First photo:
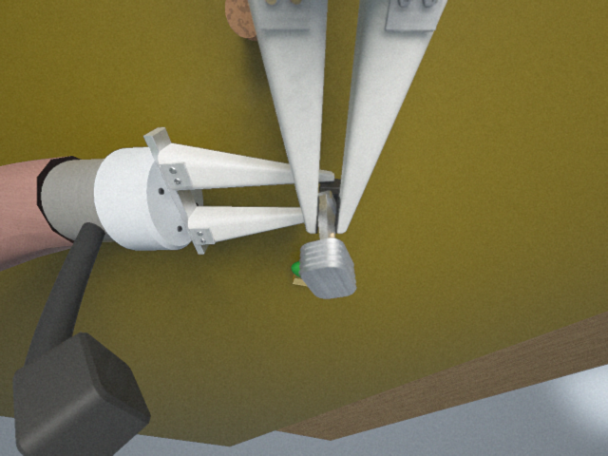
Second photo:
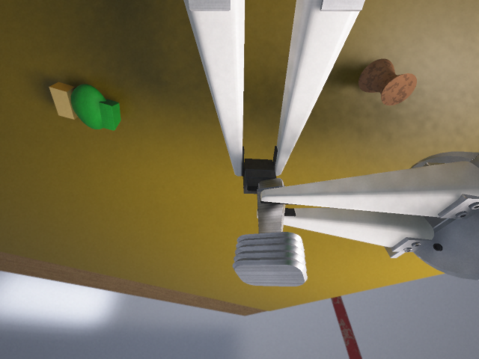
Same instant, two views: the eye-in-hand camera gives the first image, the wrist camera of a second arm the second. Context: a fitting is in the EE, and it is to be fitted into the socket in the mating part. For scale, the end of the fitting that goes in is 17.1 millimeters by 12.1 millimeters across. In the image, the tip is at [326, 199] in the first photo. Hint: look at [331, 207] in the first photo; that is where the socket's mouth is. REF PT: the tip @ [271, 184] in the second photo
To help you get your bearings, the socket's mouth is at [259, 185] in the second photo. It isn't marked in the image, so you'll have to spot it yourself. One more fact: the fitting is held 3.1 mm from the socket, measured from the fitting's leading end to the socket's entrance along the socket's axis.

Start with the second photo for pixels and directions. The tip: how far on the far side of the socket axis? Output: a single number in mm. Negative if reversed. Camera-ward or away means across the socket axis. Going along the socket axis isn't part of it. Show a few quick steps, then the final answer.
The second photo: tip at [271, 184], socket at [259, 185]
The first photo: tip at [326, 199], socket at [331, 207]
Let g be the gap along the axis, d the offset away from the second photo's camera, and s the offset to the right in the second photo
s ≈ 9.0 mm
In the second photo it looks 0.3 mm out along the axis: 0.69 g + 0.72 d - 0.03 s = 0.3
In the first photo it looks -3.3 mm across the axis (right is positive): 0.99 d - 0.12 s = -3.3
Solving: g = 3.2 mm, d = -2.2 mm
Answer: -2.2
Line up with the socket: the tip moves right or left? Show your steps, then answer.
Tip at [271, 184], socket at [259, 185]
Gap along the axis ≈ 3.1 mm
Pushed straight in, it lands at [271, 181]
Its miss has a component of 12.3 px right
Scale that way ≈ 1.36 px/mm
Offset = 12.3 / 1.36 = 9.0 mm
Answer: Left
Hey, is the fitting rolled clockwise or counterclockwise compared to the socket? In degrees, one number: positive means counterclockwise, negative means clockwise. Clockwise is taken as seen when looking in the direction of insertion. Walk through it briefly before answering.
Across its tip, its midline runs from [262, 186] to [282, 183]
Matched to the socket, that would run from [261, 183] to [282, 186]
So it's rolled about 23° counterclockwise
Answer: 23
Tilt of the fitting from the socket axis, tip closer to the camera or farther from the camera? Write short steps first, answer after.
If it were straight, the fitting would be seen about 44° from end-on
It's seen about 42° from end-on
Its rear end leans 44 - 42 = 2° closer to the camera, so its tip points farther from the camera
Answer: Farther
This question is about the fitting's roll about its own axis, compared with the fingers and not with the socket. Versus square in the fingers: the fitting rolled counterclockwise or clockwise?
Counterclockwise
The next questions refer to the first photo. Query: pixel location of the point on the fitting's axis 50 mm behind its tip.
[328, 260]
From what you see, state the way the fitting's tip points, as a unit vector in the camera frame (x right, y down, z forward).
[0.04, -0.74, 0.67]
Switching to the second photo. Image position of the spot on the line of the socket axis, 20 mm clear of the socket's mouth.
[262, 206]
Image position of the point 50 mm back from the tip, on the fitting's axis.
[269, 248]
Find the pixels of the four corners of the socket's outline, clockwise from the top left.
[248, 178], [272, 179], [269, 192], [246, 191]
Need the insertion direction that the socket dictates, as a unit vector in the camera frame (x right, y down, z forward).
[-0.01, -0.66, 0.75]
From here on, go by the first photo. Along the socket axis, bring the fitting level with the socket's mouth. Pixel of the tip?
[325, 197]
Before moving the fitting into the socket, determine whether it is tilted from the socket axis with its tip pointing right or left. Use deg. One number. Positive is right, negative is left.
1
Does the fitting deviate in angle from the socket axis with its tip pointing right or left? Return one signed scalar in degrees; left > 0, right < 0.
-1
